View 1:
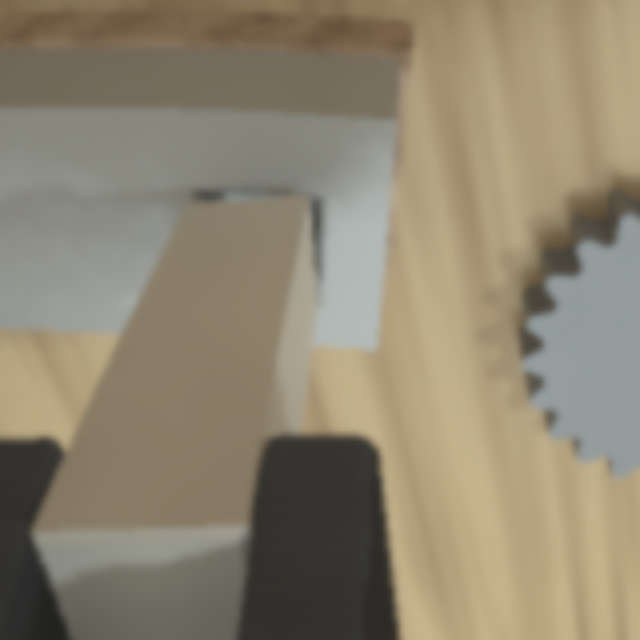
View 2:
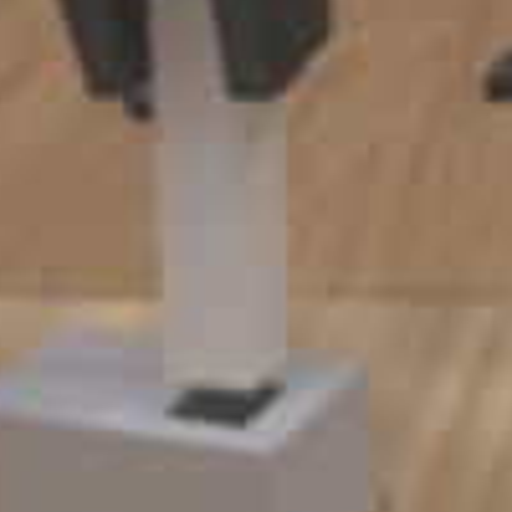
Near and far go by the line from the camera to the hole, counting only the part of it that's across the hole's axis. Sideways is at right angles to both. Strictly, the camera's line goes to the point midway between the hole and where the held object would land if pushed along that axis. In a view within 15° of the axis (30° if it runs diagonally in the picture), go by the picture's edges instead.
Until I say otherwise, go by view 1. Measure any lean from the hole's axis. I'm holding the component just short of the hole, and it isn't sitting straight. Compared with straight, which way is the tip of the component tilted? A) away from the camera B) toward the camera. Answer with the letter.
A

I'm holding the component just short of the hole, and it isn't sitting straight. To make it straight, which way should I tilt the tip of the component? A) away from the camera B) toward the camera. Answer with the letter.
B

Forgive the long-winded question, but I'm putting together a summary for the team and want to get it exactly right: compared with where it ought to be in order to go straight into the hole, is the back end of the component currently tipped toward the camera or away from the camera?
Toward

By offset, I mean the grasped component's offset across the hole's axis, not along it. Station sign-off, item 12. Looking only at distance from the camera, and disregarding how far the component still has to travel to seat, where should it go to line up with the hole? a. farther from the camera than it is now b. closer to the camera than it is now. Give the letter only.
a

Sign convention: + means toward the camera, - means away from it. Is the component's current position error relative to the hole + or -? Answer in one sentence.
The error is +.

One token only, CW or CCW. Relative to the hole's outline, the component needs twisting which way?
CW

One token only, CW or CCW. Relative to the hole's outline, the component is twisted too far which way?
CCW
